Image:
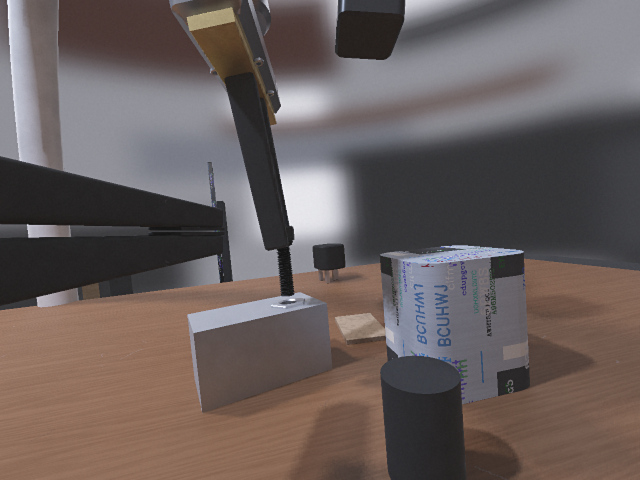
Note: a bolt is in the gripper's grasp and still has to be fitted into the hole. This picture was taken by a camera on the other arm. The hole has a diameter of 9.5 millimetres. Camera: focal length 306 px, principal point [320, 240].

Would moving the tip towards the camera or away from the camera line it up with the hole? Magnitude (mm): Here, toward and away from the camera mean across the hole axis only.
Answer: Can't tell exactly from this view: probably between 4.0 mm towards and 6.0 mm away. A closer look or another angle would help.
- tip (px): [287, 295]
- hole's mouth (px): [288, 301]
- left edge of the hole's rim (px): [279, 302]
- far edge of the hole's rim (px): [288, 299]
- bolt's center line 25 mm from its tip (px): [283, 250]
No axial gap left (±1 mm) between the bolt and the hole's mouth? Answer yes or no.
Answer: no
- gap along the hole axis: 3.8 mm
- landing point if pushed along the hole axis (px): [288, 301]
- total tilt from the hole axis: 0.0°
